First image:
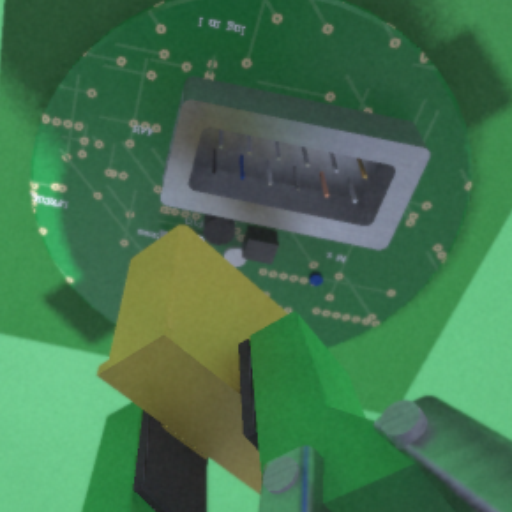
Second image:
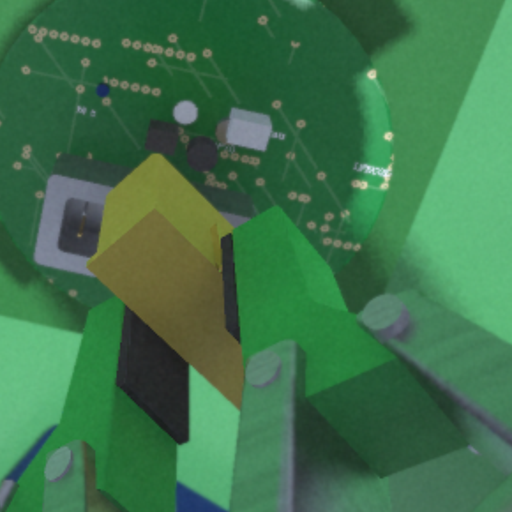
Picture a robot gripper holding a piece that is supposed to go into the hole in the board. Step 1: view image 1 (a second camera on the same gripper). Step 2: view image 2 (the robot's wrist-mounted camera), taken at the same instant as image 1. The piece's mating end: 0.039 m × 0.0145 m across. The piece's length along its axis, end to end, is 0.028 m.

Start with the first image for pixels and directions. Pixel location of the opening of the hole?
(289, 178)

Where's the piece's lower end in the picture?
(226, 302)

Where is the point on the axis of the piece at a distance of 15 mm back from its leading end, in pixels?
(223, 362)

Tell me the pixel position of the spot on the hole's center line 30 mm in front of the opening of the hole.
(303, 266)

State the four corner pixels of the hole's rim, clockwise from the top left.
(203, 125), (398, 166), (370, 227), (186, 189)

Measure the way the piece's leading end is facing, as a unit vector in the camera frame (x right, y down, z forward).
[0.15, -0.60, 0.79]

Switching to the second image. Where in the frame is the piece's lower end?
(197, 240)

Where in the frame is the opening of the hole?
(142, 242)

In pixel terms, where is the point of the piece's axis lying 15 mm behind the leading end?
(202, 280)

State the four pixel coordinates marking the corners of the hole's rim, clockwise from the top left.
(66, 196), (232, 233), (216, 286), (56, 250)

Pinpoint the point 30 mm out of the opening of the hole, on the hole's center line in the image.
(133, 323)

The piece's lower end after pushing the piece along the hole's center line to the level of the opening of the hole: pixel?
(196, 188)

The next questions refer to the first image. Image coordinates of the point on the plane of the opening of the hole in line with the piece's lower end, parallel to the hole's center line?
(226, 235)

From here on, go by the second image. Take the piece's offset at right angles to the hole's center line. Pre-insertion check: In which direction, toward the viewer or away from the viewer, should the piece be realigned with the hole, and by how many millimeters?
Away from the viewer, 15 mm

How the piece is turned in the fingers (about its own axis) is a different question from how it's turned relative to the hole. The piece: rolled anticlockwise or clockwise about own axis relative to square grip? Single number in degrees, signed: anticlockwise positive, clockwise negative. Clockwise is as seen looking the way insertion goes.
6

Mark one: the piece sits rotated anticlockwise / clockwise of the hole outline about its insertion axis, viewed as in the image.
clockwise

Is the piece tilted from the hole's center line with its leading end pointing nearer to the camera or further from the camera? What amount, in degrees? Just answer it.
4° further

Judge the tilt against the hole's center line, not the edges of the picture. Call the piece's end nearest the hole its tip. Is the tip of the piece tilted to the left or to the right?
The tip is tilted to the left.

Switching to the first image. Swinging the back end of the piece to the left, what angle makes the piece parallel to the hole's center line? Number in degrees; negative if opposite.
-3

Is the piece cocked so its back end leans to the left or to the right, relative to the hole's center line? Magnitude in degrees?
3° left
